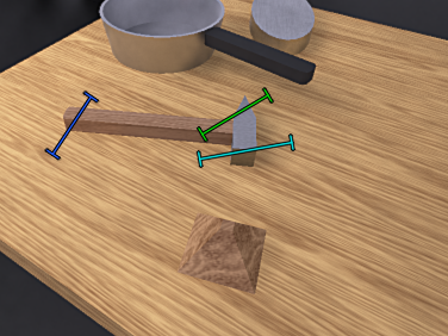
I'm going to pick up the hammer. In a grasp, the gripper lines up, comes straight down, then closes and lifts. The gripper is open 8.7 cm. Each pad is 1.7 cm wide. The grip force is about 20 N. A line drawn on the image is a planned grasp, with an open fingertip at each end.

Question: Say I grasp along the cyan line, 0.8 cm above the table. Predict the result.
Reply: It's held firmly, and lifts cleanly.
